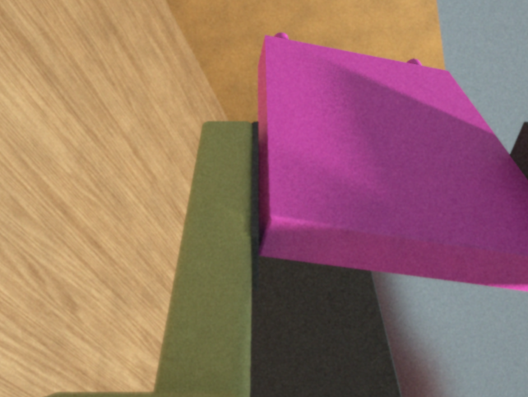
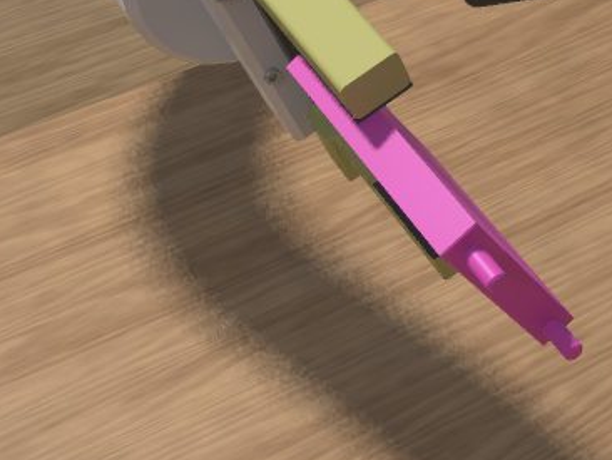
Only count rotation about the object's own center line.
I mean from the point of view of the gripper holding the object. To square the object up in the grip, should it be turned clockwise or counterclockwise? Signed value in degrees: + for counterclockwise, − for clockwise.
12
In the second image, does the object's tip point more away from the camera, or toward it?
Toward
